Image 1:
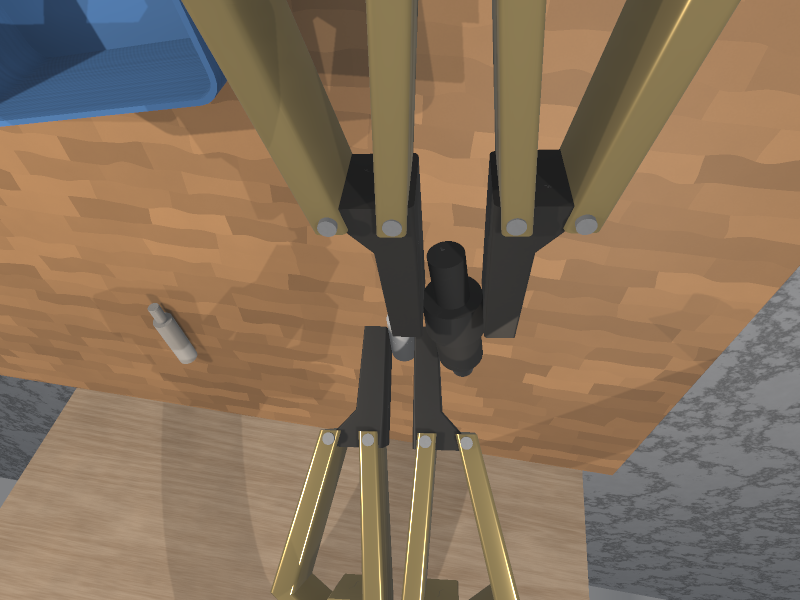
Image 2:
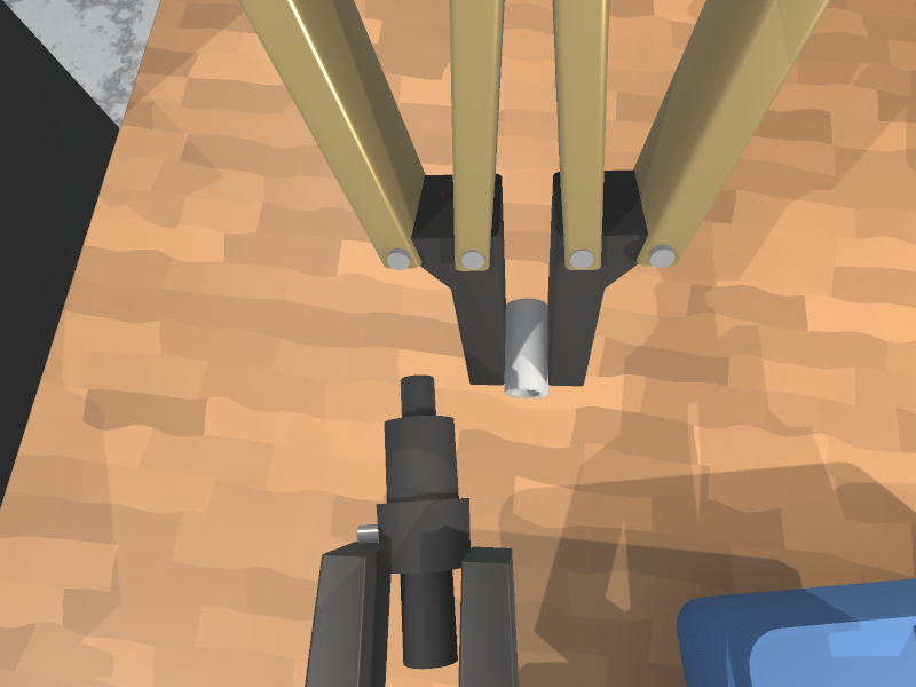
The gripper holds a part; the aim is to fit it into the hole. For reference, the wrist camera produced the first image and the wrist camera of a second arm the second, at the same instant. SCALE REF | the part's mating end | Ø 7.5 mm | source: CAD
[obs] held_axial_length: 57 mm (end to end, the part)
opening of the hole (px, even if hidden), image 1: [400, 318]
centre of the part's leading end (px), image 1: [462, 368]
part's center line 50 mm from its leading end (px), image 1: [448, 271]
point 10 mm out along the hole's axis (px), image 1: [398, 302]
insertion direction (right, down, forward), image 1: [0.08, 0.60, 0.79]
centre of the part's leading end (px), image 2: [417, 378]
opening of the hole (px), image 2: [526, 393]
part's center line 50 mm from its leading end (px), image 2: [428, 622]
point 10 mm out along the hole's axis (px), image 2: [526, 432]
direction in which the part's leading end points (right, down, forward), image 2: [-0.06, -0.96, 0.26]
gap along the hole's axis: 2 mm
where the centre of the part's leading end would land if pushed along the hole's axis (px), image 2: [417, 367]
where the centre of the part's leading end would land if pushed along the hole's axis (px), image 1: [462, 371]
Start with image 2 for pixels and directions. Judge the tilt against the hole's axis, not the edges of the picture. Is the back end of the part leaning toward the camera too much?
No
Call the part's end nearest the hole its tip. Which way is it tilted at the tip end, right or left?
left
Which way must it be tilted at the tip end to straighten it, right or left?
right
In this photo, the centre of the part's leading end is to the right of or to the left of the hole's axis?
left
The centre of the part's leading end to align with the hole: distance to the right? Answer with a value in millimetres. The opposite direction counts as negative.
26
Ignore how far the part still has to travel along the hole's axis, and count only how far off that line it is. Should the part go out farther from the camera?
Yes
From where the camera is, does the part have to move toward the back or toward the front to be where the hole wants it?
back
